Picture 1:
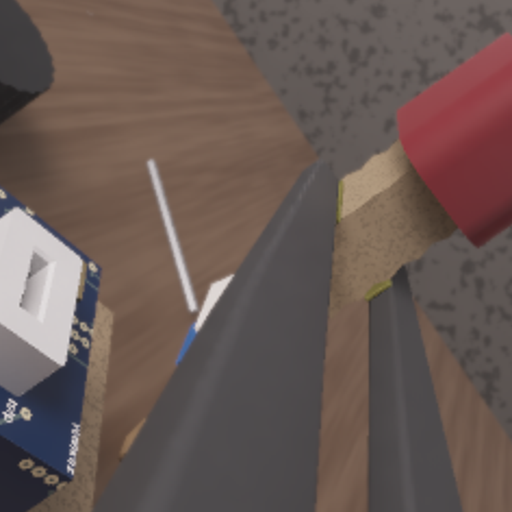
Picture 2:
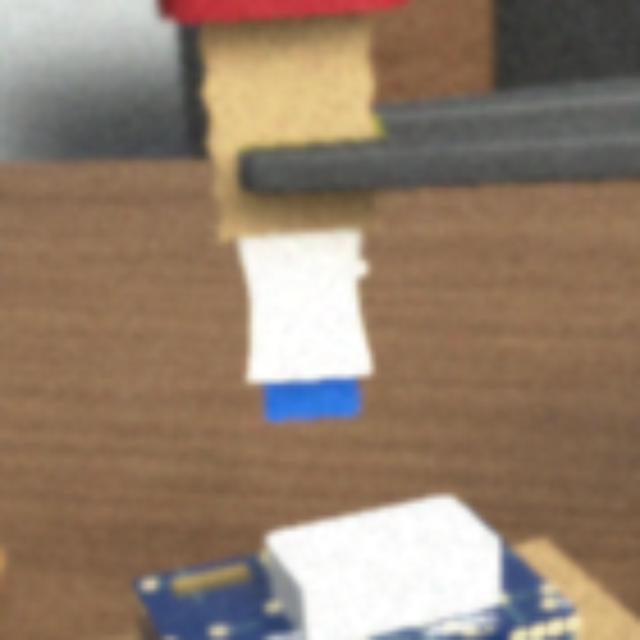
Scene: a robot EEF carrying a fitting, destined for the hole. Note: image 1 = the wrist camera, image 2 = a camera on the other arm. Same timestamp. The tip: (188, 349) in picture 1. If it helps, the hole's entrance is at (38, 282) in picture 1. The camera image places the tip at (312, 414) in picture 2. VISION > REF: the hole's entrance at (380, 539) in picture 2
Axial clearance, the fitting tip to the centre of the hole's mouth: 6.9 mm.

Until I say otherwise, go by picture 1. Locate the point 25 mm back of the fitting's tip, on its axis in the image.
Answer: (311, 262)

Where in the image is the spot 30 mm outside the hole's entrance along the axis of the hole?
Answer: (199, 167)

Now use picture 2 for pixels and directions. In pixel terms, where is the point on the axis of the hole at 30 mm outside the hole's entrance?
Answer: (367, 290)

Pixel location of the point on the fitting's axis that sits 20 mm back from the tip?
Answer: (301, 262)

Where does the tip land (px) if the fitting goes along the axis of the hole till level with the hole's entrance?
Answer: (316, 462)

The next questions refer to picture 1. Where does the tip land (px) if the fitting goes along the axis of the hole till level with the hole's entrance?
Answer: (154, 373)

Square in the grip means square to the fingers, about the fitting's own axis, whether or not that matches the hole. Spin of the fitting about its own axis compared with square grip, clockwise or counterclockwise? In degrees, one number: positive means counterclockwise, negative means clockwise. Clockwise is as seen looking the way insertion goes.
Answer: 0

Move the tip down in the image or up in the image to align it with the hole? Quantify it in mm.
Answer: 21.9 mm up

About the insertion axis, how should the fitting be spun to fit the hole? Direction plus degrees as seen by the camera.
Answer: CCW 18°

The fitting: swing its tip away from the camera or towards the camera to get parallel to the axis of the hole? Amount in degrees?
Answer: 0°

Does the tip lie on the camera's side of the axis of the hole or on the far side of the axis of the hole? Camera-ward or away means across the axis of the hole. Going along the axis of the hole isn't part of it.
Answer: Far side

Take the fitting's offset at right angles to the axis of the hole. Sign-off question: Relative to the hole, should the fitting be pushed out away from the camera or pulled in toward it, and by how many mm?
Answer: In toward the camera, 12.6 mm

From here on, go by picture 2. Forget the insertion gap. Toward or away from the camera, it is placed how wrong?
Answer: Too far away from the camera
